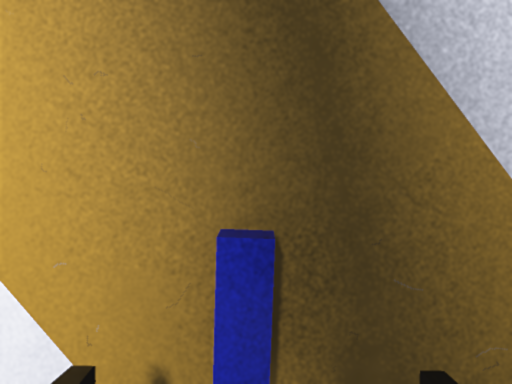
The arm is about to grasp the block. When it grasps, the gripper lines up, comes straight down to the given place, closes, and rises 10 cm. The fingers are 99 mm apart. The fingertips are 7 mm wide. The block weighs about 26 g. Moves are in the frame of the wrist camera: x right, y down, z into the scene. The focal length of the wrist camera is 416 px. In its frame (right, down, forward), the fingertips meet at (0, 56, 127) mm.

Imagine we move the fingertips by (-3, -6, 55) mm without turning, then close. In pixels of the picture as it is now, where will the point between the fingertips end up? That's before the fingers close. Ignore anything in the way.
(249, 306)

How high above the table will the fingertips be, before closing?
10 mm

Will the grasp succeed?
Yes

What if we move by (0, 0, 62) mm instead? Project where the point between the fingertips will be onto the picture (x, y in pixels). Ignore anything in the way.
(256, 315)

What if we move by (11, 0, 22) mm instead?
(286, 349)

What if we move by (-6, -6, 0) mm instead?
(236, 355)
